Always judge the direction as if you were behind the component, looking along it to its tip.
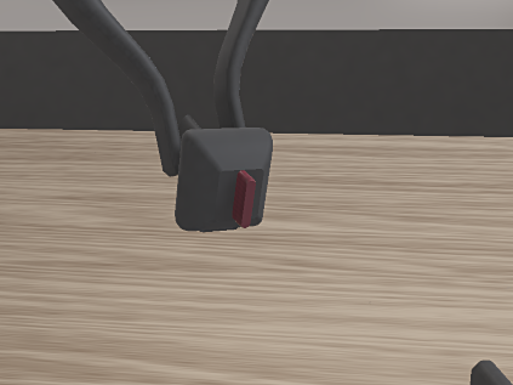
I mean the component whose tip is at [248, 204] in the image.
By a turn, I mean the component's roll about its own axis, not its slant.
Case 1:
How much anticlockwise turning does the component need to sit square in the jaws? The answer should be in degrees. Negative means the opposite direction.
-7

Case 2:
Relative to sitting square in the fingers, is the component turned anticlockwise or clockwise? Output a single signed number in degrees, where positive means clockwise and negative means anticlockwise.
-7
